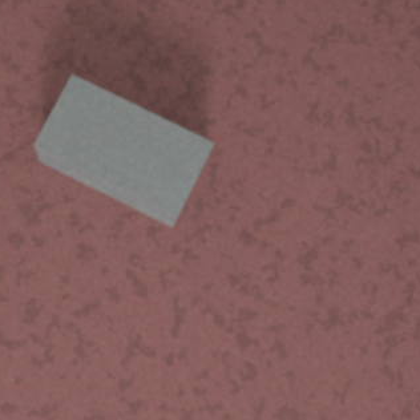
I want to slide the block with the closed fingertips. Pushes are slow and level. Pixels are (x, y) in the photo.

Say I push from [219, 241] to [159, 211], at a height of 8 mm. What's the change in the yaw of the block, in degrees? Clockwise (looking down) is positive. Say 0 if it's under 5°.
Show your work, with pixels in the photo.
In the photo, it goes mostly left.
The center of mass is at [123, 153].
The push's line passes below the center of mass.
Pushing left, below the center of mass, turns it clockwise.
Answer: 19
